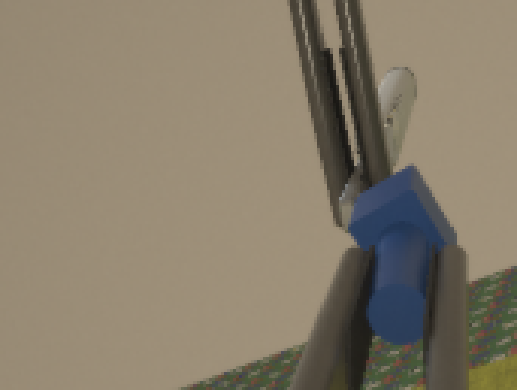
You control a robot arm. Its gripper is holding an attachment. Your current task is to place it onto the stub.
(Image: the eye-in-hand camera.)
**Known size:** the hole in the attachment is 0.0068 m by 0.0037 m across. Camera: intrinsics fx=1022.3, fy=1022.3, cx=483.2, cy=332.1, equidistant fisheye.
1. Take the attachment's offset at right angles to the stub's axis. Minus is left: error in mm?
10.4 mm

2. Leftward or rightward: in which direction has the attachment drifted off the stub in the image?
Rightward

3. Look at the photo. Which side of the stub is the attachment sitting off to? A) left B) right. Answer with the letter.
B

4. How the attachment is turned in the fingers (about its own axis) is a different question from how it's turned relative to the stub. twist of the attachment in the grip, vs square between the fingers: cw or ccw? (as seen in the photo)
ccw

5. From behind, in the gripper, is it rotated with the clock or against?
against

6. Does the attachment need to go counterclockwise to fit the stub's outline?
No

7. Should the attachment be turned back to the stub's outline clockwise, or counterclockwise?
clockwise

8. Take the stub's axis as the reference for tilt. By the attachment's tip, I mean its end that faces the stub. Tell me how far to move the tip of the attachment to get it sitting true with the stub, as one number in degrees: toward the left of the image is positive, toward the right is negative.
-2°

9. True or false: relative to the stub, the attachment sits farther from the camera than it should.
False

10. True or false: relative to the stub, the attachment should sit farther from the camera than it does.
True

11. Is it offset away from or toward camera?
Toward
